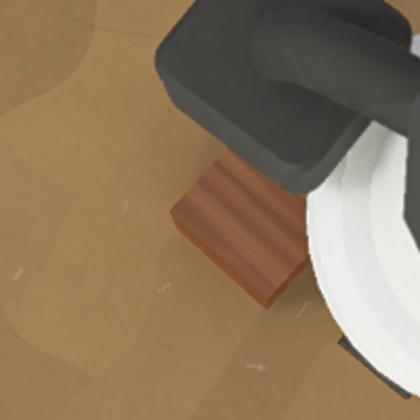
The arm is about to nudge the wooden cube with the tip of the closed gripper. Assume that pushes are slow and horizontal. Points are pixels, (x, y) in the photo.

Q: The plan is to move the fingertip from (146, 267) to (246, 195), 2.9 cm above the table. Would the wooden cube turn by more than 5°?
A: Yes.
